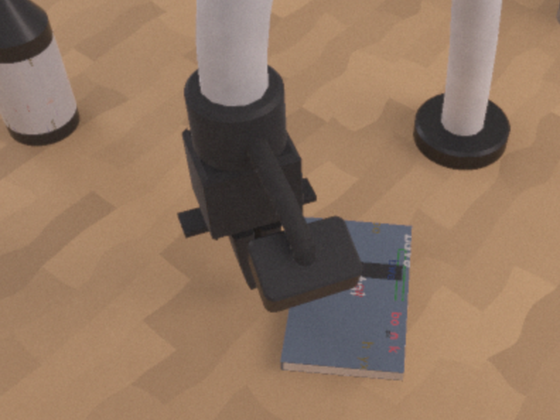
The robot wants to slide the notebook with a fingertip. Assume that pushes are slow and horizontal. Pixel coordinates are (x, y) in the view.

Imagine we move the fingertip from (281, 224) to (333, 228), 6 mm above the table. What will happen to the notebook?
It slides, and turns clockwise by about 20° (seen from above).
